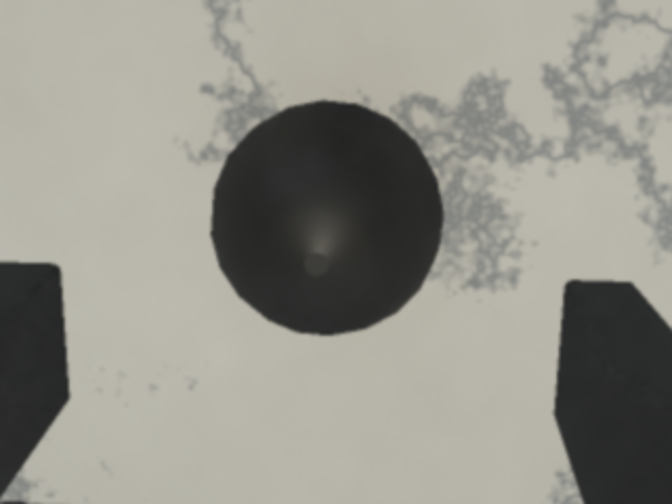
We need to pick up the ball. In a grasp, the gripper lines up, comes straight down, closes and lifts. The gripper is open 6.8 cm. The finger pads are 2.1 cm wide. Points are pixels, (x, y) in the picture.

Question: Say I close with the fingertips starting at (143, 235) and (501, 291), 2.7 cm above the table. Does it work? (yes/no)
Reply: yes
